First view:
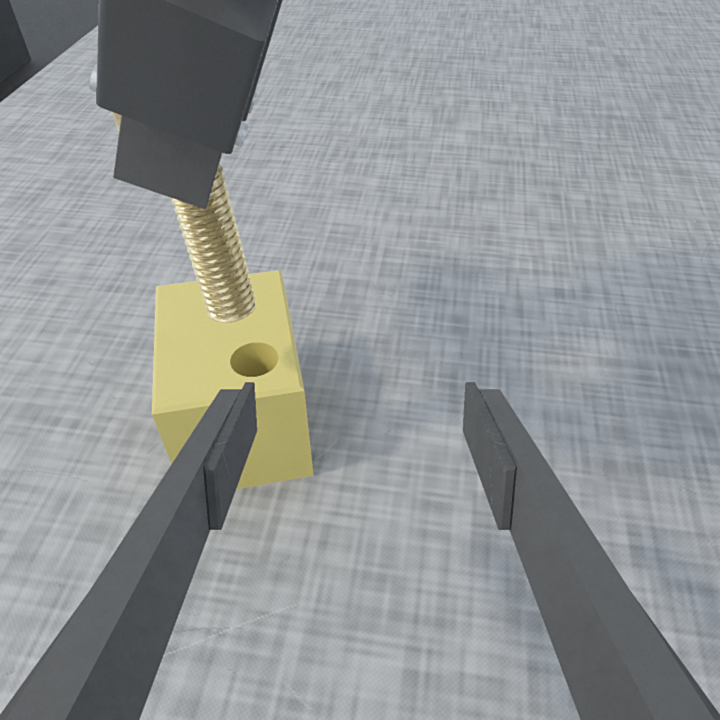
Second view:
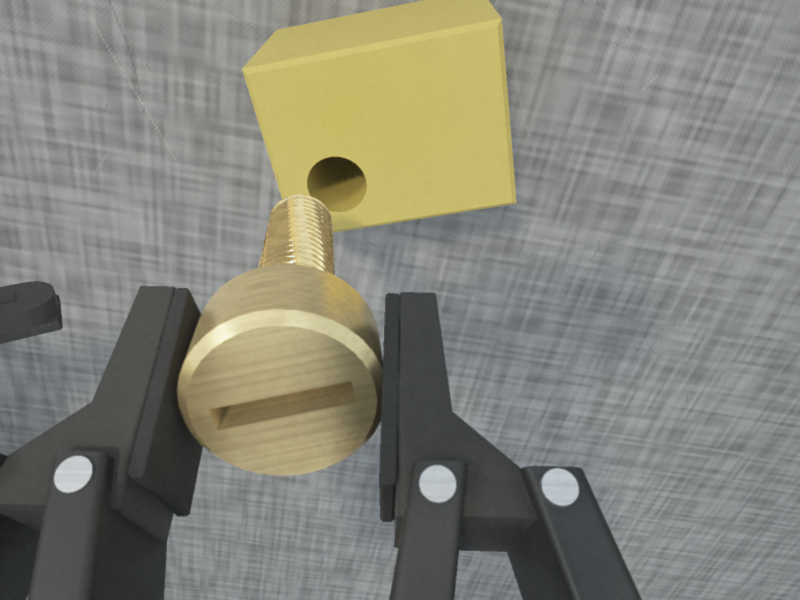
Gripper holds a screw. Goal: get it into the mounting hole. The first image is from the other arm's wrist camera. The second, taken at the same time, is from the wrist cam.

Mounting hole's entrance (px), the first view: [254, 359]
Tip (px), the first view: [232, 309]
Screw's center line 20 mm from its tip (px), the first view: [217, 254]
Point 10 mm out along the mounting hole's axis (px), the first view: [250, 339]
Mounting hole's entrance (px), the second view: [336, 185]
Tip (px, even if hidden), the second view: [301, 223]
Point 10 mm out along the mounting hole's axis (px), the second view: [333, 199]
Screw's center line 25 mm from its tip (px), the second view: [297, 267]
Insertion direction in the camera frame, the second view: [0.02, -0.55, 0.83]
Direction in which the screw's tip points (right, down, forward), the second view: [-0.09, -0.47, 0.88]
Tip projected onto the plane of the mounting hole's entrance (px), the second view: [315, 176]
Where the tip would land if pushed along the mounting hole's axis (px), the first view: [245, 371]

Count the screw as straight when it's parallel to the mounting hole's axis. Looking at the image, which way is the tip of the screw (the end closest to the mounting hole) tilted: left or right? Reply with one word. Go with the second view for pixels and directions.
left

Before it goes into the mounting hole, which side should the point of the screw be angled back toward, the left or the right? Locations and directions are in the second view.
It should be angled back toward the right.

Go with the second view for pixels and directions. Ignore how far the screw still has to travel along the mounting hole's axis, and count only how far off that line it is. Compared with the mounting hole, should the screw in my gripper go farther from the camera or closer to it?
It should go farther from the camera.

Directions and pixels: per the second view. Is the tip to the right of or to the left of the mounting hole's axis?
Left

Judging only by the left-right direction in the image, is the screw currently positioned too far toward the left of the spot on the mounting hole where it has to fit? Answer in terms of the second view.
Yes

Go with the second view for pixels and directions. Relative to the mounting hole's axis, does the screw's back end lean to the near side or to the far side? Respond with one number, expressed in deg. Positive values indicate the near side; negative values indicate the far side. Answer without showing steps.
+7.0

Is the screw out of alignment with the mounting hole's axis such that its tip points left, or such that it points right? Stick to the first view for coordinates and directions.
Right
